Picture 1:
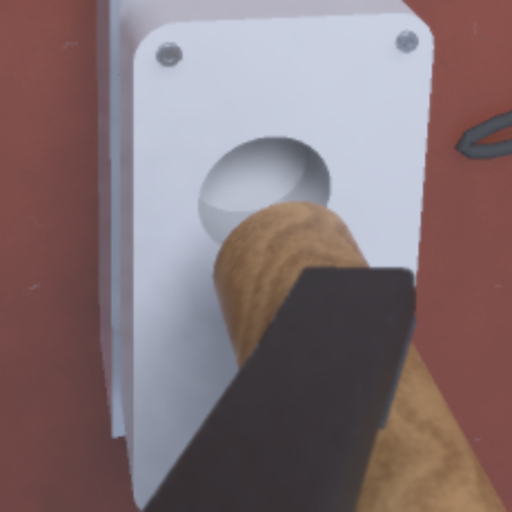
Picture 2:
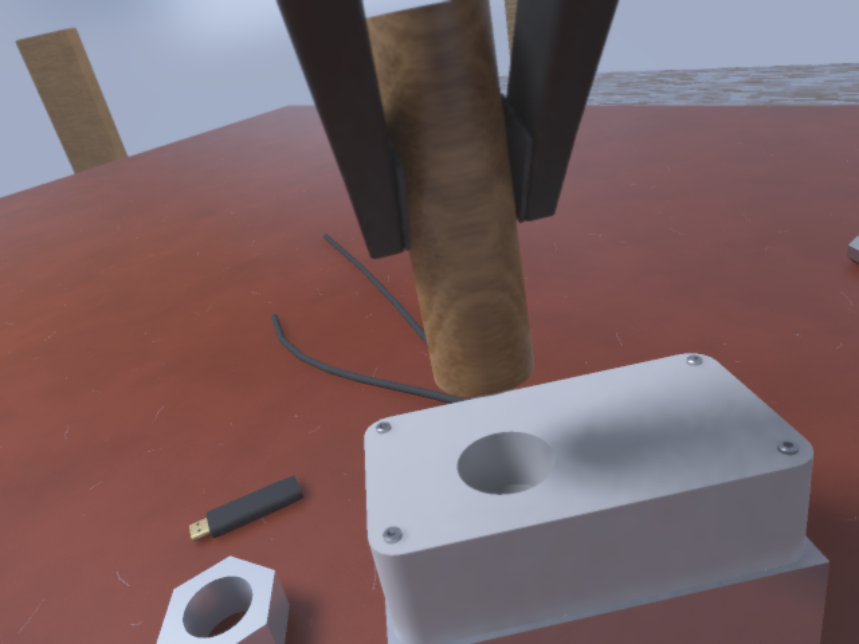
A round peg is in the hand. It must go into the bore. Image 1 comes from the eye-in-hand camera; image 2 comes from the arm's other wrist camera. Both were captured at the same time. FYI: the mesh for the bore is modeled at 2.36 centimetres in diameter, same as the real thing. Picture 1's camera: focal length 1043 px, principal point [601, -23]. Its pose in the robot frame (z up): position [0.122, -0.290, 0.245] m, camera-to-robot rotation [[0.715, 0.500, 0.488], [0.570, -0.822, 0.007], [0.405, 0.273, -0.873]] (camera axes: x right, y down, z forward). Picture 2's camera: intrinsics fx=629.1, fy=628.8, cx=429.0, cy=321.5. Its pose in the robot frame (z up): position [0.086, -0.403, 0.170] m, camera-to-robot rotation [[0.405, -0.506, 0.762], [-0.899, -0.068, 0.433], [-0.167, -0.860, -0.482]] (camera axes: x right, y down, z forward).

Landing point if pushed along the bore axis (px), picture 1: [253, 188]

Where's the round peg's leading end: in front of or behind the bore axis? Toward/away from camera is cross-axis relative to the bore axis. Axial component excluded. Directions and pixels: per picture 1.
In front

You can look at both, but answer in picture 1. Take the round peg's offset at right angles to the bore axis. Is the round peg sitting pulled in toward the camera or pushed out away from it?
Pulled in toward the camera, 2.6 mm.
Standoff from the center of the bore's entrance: 27.3 mm
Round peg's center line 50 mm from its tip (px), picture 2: [446, 137]
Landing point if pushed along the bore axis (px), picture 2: [499, 468]
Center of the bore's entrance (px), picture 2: [505, 461]
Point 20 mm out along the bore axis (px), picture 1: [290, 250]
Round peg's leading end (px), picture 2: [483, 369]
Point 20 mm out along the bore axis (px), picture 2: [494, 390]
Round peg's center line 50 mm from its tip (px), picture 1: [375, 475]
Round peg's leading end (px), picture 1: [285, 264]
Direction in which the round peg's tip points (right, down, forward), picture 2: [0.18, 0.89, 0.42]
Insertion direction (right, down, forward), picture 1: [-0.47, -0.27, 0.84]
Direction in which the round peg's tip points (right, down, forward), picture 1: [-0.47, -0.27, 0.84]
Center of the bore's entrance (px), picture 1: [266, 196]
